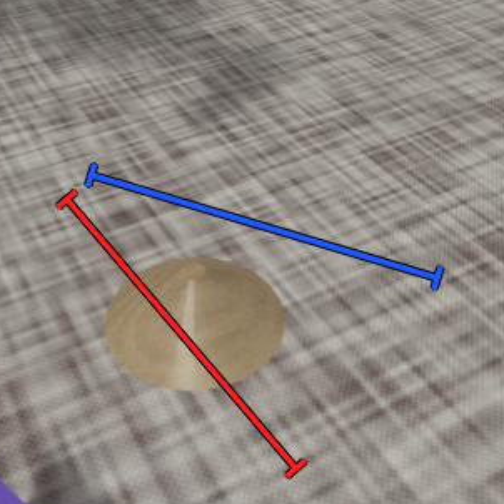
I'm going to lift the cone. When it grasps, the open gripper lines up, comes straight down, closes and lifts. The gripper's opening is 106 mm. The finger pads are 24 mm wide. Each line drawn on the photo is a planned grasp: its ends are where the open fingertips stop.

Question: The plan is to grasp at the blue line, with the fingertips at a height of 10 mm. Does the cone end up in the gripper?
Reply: No
